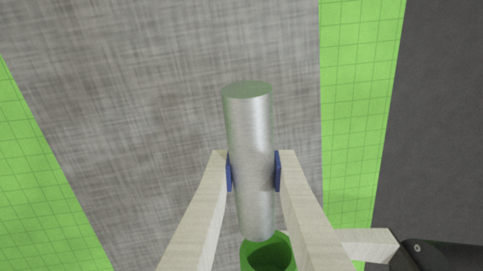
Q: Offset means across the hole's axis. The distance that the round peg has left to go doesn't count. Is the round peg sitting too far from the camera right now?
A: Yes
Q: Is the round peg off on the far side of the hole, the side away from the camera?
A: Yes
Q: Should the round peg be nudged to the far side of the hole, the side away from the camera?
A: No
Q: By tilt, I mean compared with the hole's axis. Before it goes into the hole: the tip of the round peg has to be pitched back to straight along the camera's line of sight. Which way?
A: Toward the lens
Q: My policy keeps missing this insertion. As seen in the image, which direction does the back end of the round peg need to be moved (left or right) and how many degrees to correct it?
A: Right, 2 degrees
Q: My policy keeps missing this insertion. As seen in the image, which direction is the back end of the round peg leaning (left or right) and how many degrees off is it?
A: Left, 2 degrees
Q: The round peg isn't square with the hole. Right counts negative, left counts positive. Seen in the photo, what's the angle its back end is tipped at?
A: 2°
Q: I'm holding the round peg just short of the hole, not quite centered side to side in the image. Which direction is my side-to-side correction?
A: Rightward.
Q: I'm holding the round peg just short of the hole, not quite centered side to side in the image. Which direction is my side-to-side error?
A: Leftward.
